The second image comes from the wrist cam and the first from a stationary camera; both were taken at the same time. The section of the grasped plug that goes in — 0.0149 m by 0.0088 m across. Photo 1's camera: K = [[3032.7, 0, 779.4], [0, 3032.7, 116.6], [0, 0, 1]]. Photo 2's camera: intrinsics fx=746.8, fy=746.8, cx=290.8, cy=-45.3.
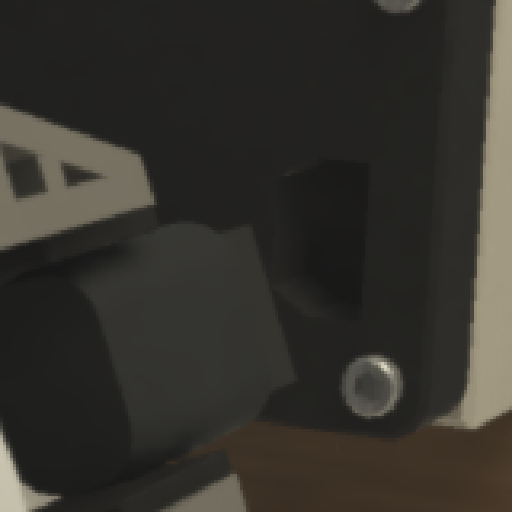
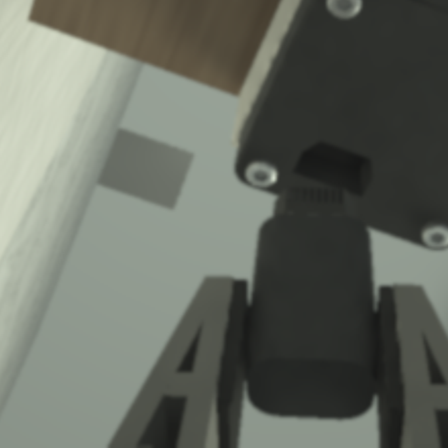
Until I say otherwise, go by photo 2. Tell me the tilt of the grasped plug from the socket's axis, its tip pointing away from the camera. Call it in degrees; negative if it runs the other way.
-1.1

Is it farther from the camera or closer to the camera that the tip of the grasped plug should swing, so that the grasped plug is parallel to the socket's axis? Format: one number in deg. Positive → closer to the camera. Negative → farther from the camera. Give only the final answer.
-1.1

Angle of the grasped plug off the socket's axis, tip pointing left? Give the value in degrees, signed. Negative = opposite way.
-0.7

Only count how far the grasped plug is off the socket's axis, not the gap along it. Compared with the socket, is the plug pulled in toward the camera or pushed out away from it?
Pulled in

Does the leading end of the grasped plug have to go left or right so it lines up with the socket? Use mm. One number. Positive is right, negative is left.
4.2

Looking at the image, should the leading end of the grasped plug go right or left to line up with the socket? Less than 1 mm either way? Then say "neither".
right

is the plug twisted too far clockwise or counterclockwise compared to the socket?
counterclockwise
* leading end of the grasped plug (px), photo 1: [232, 314]
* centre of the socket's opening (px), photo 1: [319, 237]
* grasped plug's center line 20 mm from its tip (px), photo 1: [137, 352]
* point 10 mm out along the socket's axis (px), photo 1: [276, 251]
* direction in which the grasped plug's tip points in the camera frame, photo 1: [0.23, -0.10, 0.97]
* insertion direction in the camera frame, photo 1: [0.26, -0.09, 0.96]
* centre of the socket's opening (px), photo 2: [336, 167]
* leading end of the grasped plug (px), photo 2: [315, 206]
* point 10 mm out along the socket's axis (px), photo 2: [337, 201]
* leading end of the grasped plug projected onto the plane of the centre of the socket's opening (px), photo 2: [315, 152]
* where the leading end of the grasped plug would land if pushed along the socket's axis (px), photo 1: [300, 289]

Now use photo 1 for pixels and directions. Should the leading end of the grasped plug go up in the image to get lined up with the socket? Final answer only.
yes

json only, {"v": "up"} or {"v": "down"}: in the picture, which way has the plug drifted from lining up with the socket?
{"v": "down"}
